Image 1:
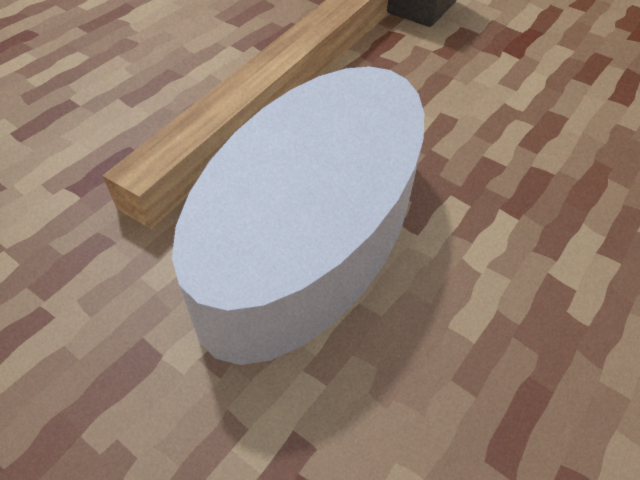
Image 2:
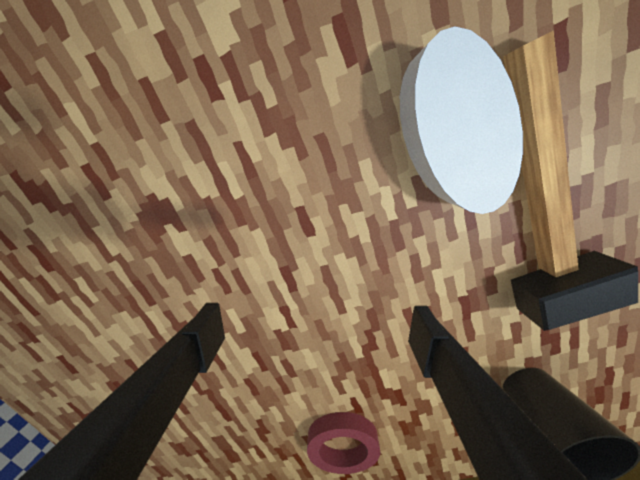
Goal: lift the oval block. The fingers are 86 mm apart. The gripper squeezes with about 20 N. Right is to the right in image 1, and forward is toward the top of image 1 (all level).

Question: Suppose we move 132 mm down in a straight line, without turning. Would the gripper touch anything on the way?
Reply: No.
